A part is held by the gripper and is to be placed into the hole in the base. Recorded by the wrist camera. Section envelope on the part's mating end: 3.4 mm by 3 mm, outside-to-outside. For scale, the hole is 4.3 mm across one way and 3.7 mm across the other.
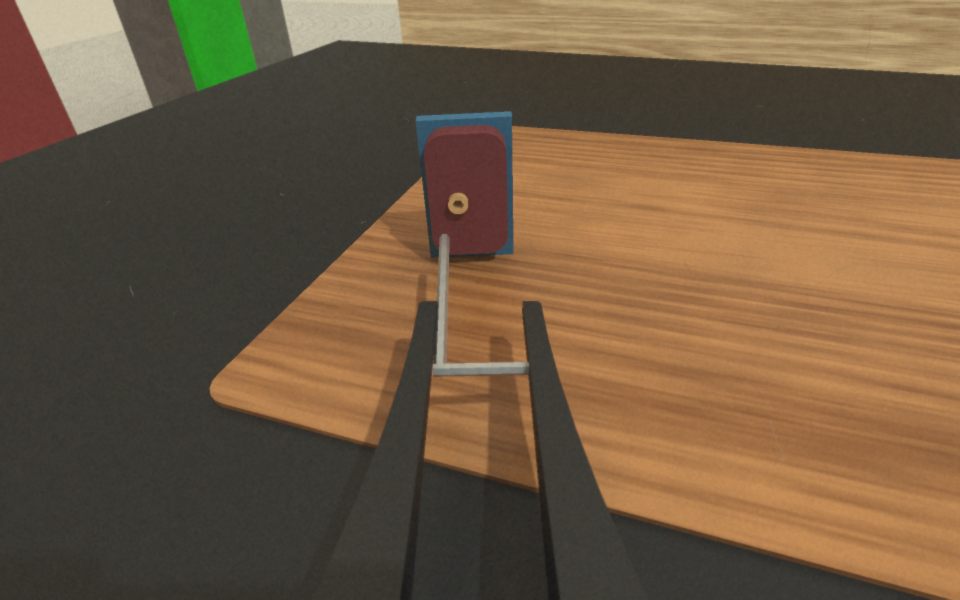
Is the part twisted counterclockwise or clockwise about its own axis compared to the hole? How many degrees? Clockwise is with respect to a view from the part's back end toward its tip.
Can't tell exactly from this view: somewhere between 15° clockwise and 13° counterclockwise. A closer look or another angle would help.

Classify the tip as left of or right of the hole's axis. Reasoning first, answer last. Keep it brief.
Tip at (444, 237), hole at (458, 205)
Gap along the axis ≈ 16.8 mm
Pushed straight in, it lands at (446, 215)
Its miss has a component of 11.1 px left
Scale that way ≈ 2.7 px/mm
Offset = 11.1 / 2.7 = 4.1 mm
=> left

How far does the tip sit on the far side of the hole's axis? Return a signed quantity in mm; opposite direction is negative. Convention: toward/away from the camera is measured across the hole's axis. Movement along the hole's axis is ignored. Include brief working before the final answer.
Tip at (444, 237), hole at (458, 205)
Gap along the axis ≈ 16.8 mm
Pushed straight in, it lands at (446, 215)
Its miss has a component of 10.7 px away from the camera
Scale that way ≈ 2.43 px/mm
Offset = 10.7 / 2.43 = 4.4 mm
=> 4.4

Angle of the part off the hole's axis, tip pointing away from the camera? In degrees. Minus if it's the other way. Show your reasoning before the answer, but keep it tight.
Tip at (444, 237)
50 mm back along its center line: (441, 330)
If it were straight, that would be at (437, 326)
The difference has a component of 4.3 px away from the camera
At about 2.8 px/mm, that's 4.3 / 2.8 = 1.5 mm
Its back end leans asin(1.5 / 50) = 2° that way, so its tip points towards the camera
=> -2

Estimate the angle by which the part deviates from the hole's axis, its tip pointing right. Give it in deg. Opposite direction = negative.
-1
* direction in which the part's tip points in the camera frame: [-0.03, -0.61, 0.79]
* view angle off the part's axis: 31°
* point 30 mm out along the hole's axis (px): (456, 246)
